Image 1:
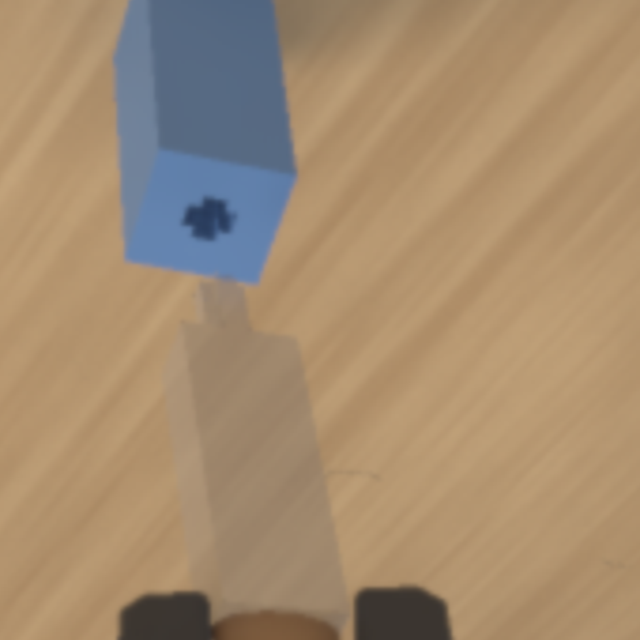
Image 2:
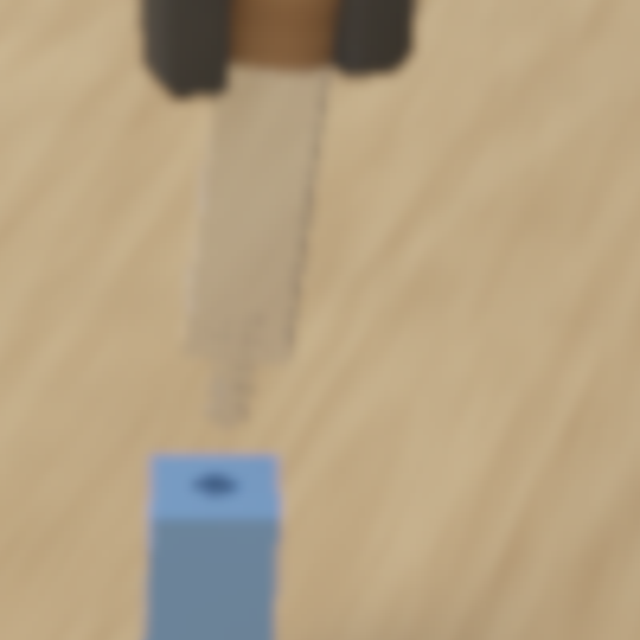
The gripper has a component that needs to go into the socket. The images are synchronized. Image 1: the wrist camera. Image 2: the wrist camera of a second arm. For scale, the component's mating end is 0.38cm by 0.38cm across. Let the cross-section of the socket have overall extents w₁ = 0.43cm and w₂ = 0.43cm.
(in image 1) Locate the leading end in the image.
[218, 291]
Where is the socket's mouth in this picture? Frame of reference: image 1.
[209, 219]
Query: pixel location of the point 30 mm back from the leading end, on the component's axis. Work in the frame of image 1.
[265, 572]
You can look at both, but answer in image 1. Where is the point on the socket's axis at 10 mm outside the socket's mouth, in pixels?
[217, 297]
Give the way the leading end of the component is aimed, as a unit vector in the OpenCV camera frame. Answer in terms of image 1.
[-0.12, -0.80, 0.58]
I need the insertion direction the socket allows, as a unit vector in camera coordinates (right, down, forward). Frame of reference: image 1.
[-0.07, -0.77, 0.63]
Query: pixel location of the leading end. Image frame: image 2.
[226, 417]
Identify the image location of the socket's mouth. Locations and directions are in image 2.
[215, 485]
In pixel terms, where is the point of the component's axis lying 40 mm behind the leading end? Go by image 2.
[279, 15]
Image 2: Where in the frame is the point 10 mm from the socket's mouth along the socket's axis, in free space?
[220, 387]
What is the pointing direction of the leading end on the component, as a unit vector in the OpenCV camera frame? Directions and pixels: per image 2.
[-0.17, 0.93, 0.32]
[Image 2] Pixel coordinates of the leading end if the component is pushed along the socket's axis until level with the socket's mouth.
[222, 491]
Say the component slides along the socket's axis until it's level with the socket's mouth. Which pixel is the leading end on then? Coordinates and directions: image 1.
[213, 232]
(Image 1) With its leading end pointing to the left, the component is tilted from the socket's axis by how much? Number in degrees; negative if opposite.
3
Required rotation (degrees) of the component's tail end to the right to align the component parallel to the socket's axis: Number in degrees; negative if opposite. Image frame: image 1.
-3
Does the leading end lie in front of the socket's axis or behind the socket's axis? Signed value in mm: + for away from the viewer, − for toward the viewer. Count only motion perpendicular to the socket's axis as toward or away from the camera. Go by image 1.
1.4
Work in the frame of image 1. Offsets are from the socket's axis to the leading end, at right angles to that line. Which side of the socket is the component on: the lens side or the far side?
the far side
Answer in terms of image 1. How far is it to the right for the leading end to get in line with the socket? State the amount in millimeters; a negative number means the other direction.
-0.2
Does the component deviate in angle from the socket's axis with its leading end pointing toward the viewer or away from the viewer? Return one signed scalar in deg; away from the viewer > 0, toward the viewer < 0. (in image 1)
-3
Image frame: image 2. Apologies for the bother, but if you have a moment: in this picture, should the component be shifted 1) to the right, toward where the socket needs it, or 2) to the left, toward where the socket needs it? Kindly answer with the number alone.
2
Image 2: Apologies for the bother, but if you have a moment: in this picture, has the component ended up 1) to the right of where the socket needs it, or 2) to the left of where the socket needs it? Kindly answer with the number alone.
1
